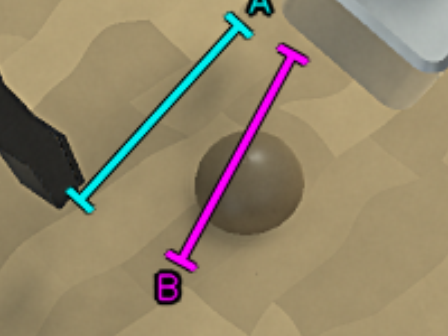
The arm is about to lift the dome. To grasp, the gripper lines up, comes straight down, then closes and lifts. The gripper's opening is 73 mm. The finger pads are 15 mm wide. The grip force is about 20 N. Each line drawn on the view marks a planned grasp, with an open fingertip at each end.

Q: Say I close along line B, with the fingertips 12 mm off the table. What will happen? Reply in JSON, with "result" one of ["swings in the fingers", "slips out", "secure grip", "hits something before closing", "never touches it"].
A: {"result": "slips out"}
